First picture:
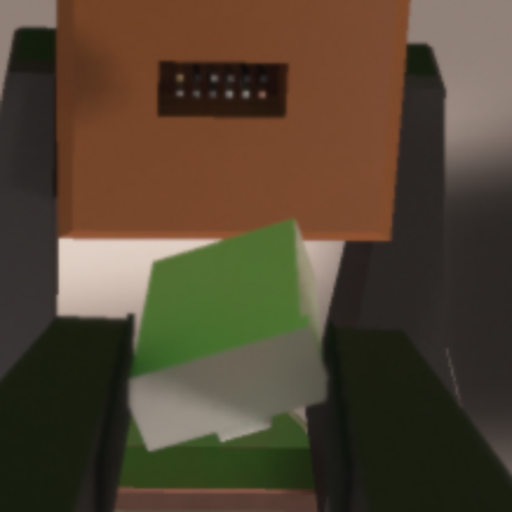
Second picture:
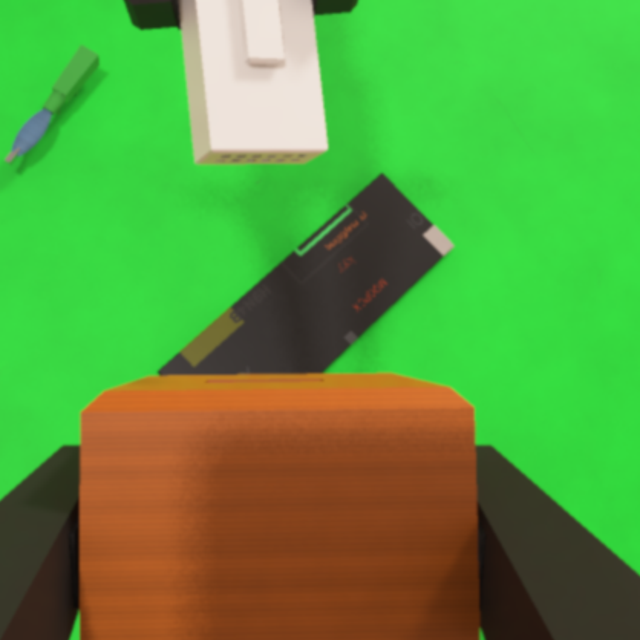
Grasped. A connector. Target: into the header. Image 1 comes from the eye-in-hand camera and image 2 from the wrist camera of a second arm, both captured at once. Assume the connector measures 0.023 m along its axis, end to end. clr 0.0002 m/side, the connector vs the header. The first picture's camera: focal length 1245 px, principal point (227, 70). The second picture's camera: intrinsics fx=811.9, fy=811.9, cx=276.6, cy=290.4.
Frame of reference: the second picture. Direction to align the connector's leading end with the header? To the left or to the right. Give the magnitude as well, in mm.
0.2 mm right

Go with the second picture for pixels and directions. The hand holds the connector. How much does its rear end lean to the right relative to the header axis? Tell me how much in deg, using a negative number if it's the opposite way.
-5.4

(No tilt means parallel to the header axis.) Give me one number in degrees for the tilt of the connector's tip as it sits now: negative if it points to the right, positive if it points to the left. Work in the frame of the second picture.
-5.4°

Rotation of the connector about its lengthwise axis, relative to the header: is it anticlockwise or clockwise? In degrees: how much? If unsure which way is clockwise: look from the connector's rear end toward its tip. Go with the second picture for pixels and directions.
21.3° anticlockwise

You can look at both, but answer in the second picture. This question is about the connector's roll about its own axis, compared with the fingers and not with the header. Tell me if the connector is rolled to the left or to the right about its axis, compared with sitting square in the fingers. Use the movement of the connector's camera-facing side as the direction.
Right

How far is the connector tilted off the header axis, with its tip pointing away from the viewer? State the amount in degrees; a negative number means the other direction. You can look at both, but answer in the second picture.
0.0

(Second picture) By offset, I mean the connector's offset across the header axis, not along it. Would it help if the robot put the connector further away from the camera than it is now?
Yes

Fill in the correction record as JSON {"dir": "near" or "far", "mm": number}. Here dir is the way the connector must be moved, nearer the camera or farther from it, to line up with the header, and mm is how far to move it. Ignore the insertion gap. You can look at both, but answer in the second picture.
{"dir": "far", "mm": 9.8}

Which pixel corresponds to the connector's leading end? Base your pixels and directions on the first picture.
(233, 266)

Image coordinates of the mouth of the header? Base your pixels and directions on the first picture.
(222, 90)

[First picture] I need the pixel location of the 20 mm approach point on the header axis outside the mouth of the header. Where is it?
(234, 149)

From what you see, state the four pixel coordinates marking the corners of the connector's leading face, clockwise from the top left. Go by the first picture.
(152, 260), (294, 216), (314, 272), (174, 314)

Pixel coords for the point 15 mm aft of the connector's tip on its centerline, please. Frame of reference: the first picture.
(229, 340)

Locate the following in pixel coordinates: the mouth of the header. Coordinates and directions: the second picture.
(264, 380)

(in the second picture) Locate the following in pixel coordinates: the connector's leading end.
(261, 158)

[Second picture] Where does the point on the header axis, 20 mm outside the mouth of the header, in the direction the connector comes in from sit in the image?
(263, 230)

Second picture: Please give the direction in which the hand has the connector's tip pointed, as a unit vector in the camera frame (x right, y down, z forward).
[0.10, 0.99, -0.06]

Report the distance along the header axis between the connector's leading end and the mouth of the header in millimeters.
27.5 mm

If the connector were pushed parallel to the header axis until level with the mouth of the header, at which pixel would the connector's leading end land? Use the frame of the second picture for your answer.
(263, 384)

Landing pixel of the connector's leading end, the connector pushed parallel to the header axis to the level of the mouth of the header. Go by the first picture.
(217, 165)

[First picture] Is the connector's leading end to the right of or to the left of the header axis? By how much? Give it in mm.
2.2 mm left

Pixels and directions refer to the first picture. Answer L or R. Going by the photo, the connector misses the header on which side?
L
